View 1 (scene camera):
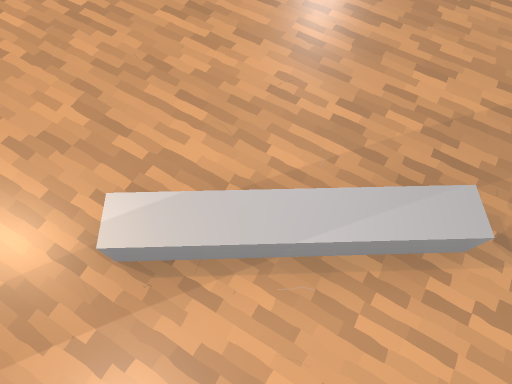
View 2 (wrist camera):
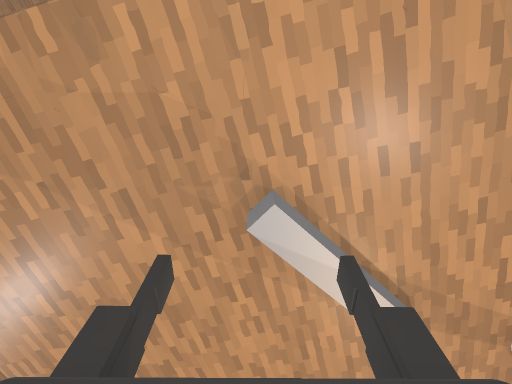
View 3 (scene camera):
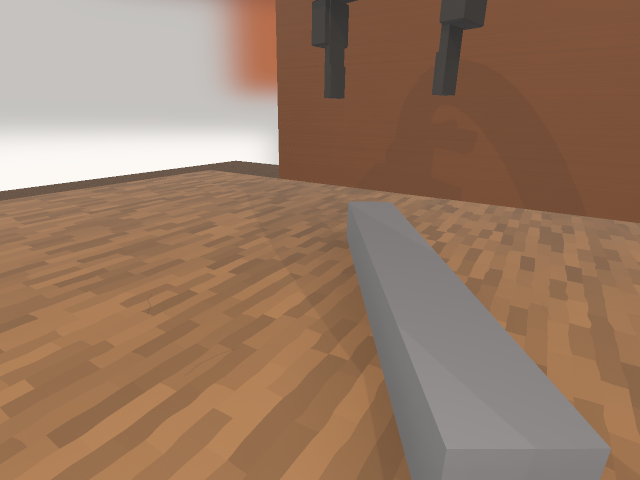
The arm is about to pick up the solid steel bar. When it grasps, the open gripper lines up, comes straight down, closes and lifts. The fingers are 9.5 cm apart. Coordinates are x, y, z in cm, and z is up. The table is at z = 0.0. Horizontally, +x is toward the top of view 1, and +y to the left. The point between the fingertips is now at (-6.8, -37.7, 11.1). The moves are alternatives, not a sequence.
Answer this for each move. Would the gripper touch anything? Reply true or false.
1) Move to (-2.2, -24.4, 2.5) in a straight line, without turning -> true
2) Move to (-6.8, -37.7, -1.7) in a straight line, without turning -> true
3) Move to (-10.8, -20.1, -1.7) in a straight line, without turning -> true
